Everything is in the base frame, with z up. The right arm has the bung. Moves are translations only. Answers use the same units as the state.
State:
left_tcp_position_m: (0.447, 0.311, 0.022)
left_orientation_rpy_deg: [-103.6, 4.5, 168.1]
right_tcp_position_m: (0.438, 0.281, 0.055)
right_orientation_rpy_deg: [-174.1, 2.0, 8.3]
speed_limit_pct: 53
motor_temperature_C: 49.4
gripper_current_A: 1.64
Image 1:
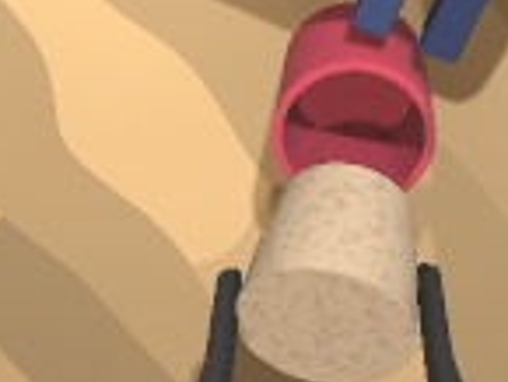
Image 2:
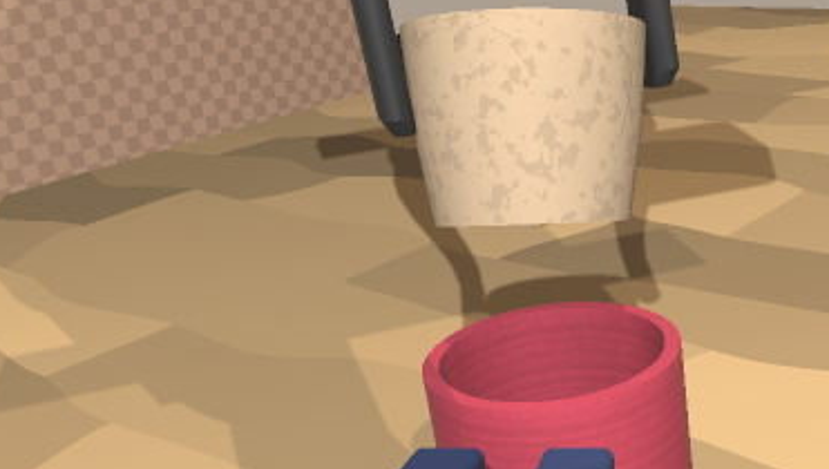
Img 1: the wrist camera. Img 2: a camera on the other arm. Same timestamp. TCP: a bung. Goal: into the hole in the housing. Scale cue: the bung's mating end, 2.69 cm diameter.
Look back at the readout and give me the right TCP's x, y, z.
(0.438, 0.281, 0.055)
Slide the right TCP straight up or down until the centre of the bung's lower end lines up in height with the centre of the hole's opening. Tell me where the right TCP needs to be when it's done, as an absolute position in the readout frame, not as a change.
(0.438, 0.281, 0.041)
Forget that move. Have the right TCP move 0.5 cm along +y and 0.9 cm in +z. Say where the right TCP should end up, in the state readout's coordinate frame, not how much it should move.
(0.438, 0.286, 0.064)
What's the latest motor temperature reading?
49.4 C
